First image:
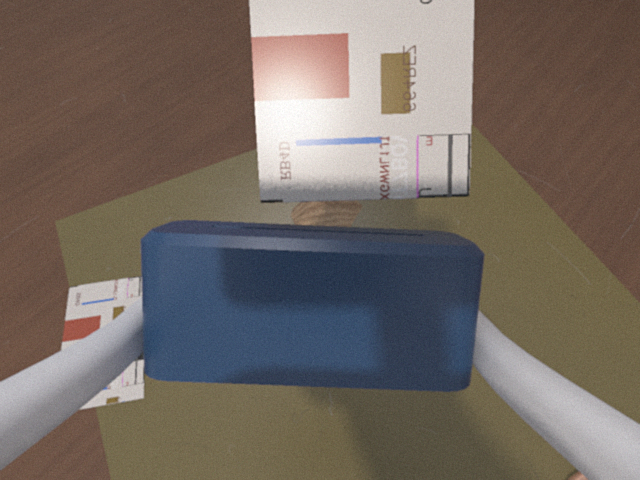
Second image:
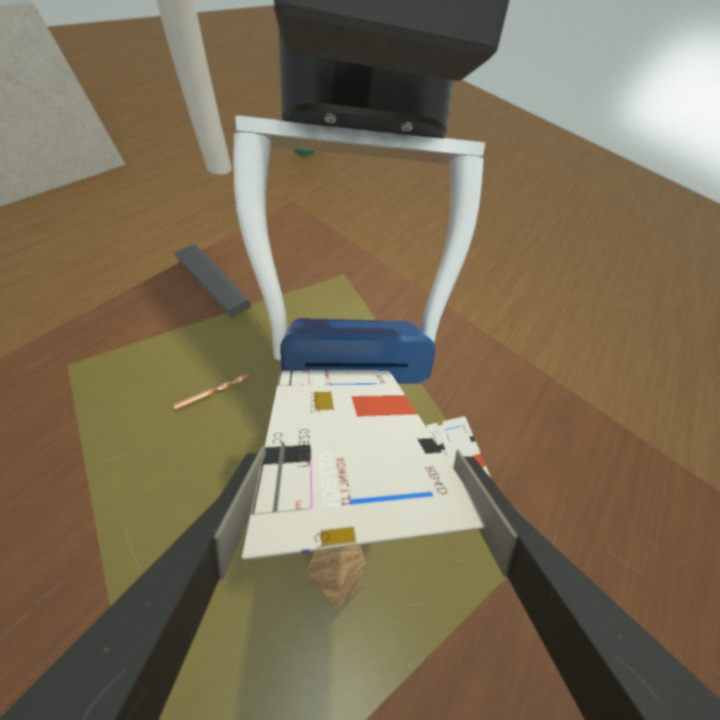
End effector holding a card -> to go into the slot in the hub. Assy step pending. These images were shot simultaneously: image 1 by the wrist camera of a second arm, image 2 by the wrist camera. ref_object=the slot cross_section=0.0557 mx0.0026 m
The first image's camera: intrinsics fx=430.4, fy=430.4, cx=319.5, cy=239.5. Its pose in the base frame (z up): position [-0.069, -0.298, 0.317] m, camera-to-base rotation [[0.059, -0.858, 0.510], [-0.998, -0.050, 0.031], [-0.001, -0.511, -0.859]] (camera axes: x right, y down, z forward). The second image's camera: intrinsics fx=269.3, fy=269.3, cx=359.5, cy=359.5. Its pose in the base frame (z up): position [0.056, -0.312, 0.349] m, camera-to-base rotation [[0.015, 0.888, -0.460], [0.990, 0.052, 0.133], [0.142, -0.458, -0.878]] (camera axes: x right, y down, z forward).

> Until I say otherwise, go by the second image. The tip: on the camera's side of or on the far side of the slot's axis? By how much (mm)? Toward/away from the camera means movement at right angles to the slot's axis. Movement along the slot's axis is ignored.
2.3 mm to the camera's side
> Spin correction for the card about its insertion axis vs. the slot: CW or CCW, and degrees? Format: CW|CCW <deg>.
CCW 2
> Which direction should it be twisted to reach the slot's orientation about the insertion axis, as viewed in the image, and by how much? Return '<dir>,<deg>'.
counterclockwise,2
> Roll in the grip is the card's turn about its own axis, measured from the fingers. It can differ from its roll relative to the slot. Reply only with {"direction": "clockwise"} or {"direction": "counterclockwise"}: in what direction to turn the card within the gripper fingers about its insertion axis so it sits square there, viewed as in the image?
{"direction": "counterclockwise"}
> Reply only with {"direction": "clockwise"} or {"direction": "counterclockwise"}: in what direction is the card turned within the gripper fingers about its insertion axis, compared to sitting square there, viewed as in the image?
{"direction": "clockwise"}
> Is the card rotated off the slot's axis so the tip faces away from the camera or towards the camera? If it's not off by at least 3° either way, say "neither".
neither
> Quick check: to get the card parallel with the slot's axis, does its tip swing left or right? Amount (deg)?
4° right
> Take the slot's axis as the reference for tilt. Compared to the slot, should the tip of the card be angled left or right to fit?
Right.
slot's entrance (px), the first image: (318, 230)
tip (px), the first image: (364, 199)
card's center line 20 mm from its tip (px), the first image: (363, 120)
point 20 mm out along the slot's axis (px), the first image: (321, 153)
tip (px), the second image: (336, 371)
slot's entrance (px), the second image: (357, 365)
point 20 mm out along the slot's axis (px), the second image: (361, 382)
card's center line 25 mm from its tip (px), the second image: (342, 396)
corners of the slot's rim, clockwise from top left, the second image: (305, 362), (408, 363), (407, 367), (305, 366)
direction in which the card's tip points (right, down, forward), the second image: [-0.18, -0.39, 0.91]
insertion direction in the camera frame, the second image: [-0.10, -0.38, 0.92]
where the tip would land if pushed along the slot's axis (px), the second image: (336, 364)
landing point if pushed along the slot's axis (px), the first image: (362, 232)
